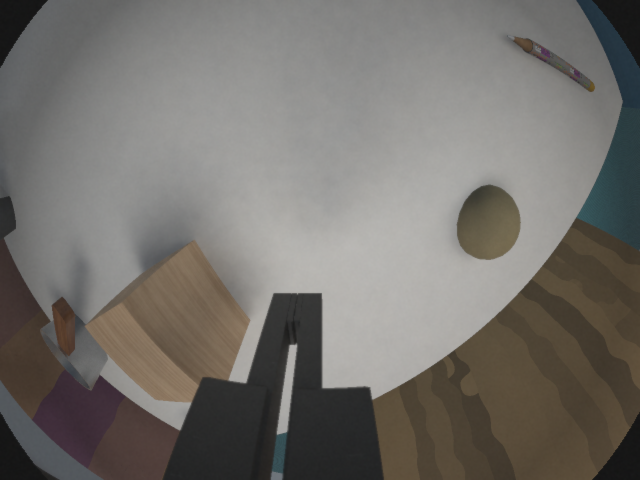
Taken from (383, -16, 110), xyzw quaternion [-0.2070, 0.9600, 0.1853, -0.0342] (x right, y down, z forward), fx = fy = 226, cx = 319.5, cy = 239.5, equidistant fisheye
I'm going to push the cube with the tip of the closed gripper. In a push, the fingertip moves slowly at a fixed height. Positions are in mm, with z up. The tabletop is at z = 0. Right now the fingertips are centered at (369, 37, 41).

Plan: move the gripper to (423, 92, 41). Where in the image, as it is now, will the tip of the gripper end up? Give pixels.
(170, 334)

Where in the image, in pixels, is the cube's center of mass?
(167, 326)

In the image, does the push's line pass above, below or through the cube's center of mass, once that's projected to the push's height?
Through it

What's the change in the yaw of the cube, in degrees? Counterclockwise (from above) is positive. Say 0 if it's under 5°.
0

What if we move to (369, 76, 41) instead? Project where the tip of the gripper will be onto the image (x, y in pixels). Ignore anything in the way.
(270, 358)

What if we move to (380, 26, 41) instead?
(281, 271)
